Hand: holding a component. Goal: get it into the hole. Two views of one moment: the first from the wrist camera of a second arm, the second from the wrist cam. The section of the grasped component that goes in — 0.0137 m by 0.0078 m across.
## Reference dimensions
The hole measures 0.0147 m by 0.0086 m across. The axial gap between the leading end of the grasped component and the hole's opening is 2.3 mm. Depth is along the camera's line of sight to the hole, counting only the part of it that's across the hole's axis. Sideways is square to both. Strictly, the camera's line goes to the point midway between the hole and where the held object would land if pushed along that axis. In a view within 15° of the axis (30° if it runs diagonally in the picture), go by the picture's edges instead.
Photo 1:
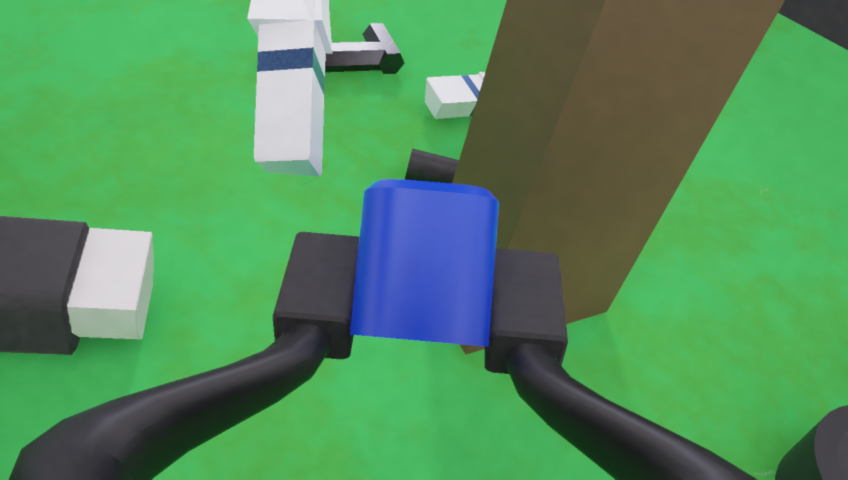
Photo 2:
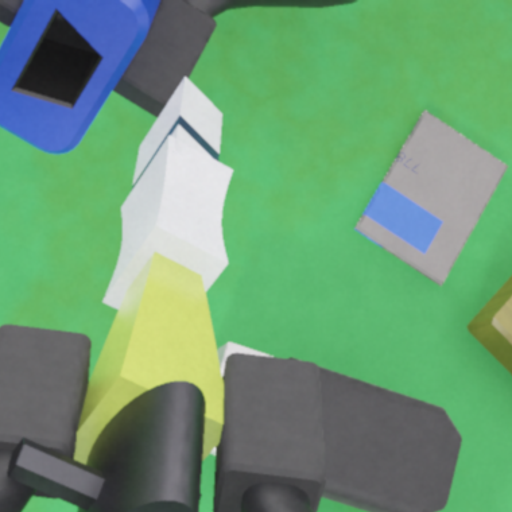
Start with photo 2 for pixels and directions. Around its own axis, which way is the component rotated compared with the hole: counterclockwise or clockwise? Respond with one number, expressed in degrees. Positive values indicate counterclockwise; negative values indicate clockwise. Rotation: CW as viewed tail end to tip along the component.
1
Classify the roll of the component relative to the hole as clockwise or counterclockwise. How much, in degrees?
counterclockwise, 1 deg
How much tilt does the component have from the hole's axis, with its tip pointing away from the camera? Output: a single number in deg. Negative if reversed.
2
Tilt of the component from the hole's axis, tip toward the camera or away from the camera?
away
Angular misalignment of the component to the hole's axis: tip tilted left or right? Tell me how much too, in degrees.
left, 4 deg
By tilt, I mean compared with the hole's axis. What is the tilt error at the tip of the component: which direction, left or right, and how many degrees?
Left, 4°
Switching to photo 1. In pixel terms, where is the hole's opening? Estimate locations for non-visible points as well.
(428, 201)
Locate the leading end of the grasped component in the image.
(288, 167)
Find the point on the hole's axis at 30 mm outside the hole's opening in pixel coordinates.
(445, 5)
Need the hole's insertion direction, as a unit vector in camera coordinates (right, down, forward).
[-0.09, 0.99, -0.13]
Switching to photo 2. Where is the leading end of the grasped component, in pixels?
(184, 122)
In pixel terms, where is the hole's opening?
(60, 67)
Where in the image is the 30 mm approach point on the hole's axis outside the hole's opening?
(6, 169)
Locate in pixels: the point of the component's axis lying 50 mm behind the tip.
(157, 334)
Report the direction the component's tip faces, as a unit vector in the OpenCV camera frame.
[0.08, -0.63, 0.77]
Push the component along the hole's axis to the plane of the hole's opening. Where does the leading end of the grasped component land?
(186, 115)
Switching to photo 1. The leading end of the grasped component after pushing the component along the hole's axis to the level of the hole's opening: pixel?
(286, 184)
